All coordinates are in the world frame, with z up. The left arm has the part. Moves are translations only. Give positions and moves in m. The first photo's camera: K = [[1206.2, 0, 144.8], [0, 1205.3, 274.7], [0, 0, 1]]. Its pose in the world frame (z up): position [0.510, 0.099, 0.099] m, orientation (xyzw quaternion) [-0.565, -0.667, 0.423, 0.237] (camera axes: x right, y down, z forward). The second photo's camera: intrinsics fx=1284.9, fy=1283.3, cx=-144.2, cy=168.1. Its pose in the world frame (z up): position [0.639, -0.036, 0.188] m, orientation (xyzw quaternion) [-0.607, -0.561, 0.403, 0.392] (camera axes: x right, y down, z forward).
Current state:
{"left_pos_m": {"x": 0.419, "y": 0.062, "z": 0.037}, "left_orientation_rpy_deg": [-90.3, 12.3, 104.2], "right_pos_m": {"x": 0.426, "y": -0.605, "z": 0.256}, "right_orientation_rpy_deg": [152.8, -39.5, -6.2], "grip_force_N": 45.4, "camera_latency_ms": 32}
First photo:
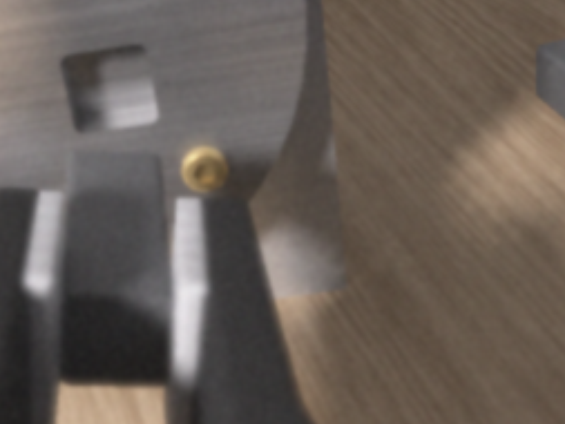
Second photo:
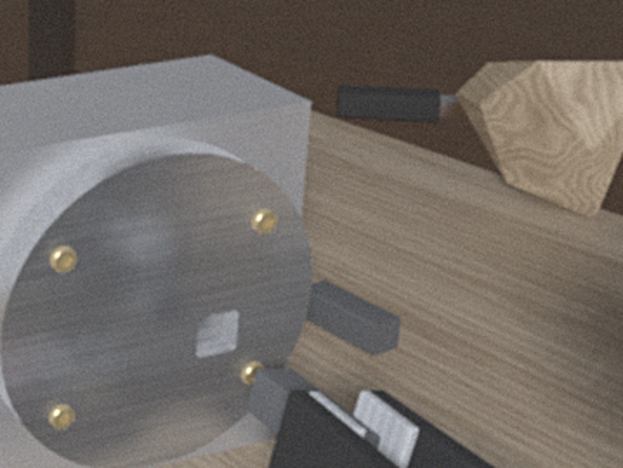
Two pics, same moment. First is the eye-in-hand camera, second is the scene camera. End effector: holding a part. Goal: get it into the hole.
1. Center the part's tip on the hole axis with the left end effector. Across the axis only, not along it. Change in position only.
{"x": 0.000, "y": 0.000, "z": 0.003}

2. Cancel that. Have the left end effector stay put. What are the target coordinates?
{"x": 0.419, "y": 0.062, "z": 0.037}
